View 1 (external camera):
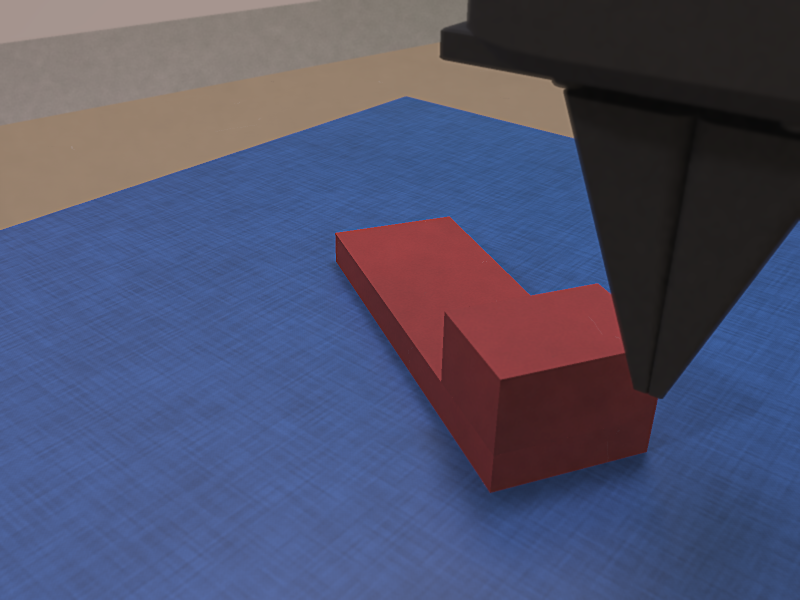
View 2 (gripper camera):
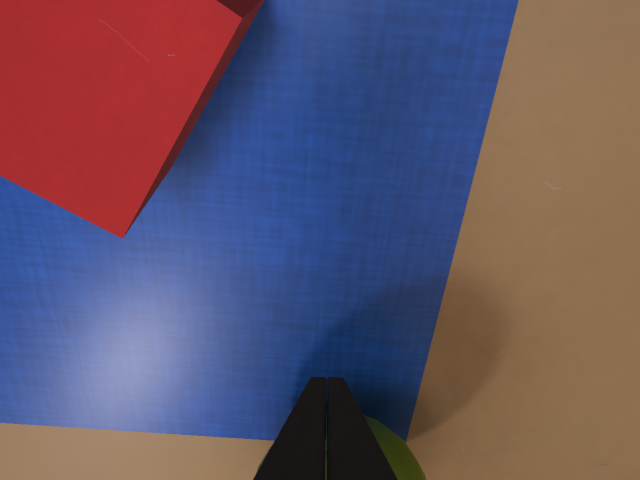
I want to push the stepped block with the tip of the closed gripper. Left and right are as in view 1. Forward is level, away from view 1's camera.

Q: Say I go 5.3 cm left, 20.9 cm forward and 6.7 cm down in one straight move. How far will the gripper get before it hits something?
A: About 18.1 cm
